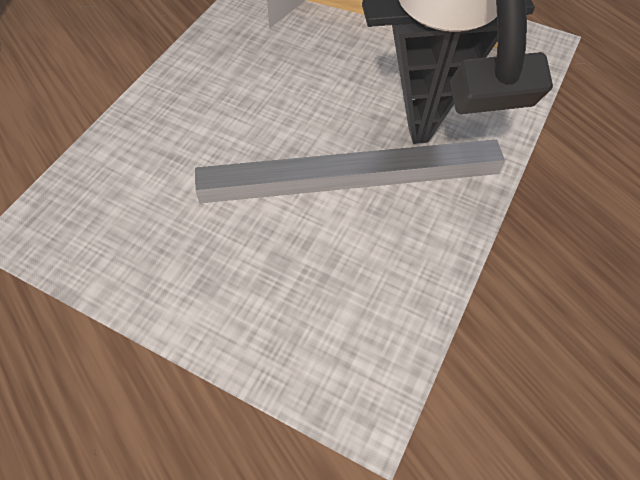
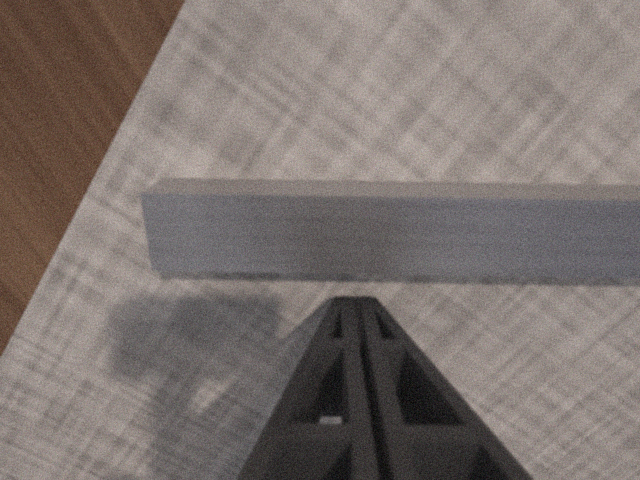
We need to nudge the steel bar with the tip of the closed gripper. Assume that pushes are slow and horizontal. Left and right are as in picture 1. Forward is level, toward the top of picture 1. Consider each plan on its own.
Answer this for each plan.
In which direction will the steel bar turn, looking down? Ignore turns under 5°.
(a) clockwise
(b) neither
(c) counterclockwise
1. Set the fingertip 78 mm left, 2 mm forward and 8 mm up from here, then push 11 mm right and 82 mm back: c
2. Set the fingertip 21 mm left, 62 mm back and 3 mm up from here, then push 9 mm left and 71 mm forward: c
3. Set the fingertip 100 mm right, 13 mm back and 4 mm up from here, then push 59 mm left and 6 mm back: b
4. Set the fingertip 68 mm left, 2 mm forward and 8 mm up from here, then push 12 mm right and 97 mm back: c
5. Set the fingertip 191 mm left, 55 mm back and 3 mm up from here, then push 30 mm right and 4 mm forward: b
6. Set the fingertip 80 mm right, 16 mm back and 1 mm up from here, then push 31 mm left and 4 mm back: b
